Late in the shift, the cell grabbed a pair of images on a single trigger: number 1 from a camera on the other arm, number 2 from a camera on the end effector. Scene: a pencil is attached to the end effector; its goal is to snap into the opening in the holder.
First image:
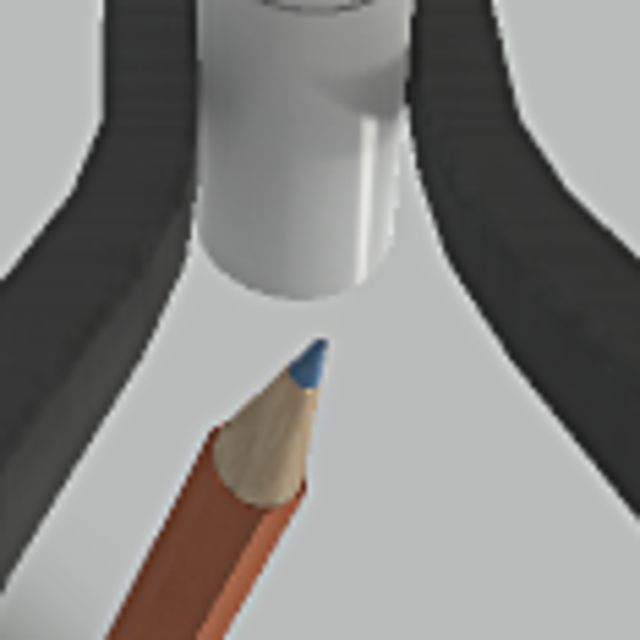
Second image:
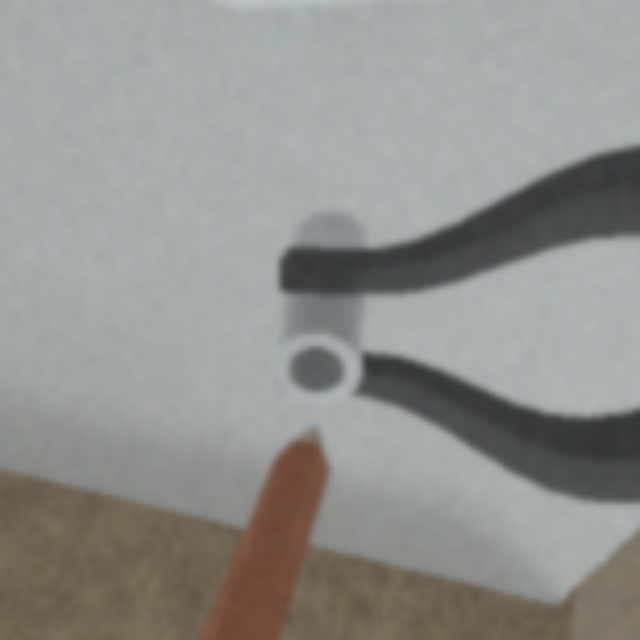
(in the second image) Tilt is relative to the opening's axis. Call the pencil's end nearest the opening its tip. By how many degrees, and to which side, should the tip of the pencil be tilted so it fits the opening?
5° to the left

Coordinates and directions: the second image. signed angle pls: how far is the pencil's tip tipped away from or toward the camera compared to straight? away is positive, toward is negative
+15°

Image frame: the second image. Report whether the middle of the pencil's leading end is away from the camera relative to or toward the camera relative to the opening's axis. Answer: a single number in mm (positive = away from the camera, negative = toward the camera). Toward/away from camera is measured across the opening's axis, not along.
2.9

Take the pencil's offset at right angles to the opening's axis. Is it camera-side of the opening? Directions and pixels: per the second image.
No.
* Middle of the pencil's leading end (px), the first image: [321, 343]
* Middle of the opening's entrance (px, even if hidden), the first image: [293, 216]
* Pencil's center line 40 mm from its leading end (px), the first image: [192, 583]
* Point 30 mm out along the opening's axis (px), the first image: [281, 451]
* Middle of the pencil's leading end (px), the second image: [315, 427]
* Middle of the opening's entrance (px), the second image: [316, 370]
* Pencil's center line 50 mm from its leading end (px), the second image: [275, 540]
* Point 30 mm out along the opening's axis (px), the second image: [305, 466]
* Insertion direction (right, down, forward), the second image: [0.19, -0.58, 0.79]
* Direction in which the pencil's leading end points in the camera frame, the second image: [0.27, -0.34, 0.90]
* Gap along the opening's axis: 14.4 mm
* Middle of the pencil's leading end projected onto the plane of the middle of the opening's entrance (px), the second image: [320, 383]
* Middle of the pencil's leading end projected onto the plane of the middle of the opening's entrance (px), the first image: [329, 225]
